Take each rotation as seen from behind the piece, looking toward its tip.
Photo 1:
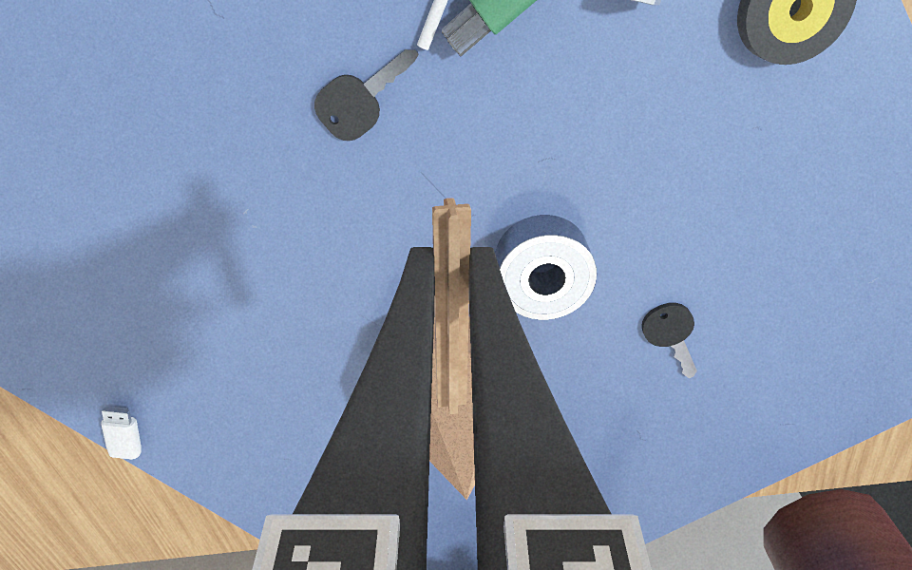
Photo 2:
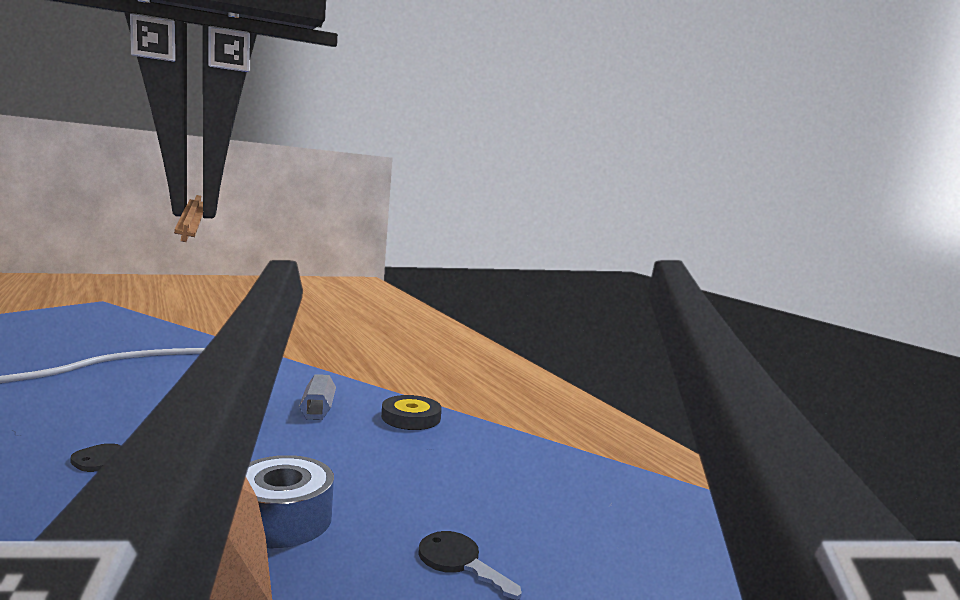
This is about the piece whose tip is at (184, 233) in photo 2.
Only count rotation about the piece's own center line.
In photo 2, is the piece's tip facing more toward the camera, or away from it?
Toward

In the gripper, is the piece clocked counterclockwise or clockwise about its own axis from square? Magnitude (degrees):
Counterclockwise, 8°
